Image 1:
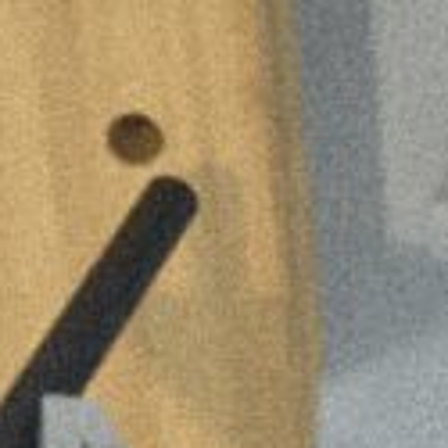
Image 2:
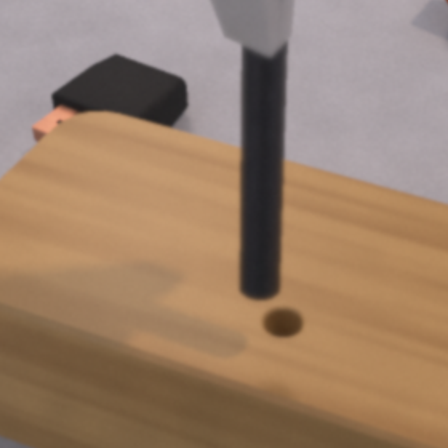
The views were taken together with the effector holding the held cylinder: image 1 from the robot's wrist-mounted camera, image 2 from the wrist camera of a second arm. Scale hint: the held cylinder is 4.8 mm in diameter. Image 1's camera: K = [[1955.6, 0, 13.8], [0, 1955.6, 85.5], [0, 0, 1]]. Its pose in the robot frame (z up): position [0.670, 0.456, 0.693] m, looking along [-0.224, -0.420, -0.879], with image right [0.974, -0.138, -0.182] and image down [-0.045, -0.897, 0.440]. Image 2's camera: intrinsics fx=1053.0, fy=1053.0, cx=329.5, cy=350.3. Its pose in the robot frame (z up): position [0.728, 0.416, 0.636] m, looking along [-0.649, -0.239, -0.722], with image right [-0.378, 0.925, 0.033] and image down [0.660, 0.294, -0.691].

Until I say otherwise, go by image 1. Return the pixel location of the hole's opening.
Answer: (135, 140)

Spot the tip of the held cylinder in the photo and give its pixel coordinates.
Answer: (174, 195)

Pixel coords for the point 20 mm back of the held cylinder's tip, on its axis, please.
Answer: (78, 341)

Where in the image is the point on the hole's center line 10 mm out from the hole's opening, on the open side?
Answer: (119, 196)

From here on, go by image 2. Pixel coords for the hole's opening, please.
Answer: (283, 321)

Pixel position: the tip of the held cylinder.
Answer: (259, 293)

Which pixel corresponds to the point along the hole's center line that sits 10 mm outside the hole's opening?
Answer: (283, 261)

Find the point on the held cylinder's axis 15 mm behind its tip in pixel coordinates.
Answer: (262, 172)

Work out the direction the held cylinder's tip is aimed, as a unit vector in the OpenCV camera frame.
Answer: [-0.05, 0.87, 0.50]

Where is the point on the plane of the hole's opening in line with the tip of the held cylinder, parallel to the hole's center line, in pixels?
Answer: (260, 341)

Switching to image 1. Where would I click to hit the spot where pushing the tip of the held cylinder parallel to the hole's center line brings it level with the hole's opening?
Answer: (184, 150)

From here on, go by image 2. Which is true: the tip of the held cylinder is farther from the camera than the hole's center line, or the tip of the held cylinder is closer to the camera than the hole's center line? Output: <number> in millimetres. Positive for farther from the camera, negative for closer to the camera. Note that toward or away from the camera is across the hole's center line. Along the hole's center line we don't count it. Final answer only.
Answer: -3

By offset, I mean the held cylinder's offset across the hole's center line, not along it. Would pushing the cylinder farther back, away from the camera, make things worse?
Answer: No

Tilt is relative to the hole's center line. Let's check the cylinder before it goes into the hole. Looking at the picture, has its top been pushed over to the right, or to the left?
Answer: Right

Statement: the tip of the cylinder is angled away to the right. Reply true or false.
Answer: false

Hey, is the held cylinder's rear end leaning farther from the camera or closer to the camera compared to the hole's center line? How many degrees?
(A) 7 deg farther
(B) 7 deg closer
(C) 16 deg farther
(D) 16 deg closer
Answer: C

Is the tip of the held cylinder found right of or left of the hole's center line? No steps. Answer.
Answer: left

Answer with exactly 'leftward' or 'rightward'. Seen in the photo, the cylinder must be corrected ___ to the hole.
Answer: rightward
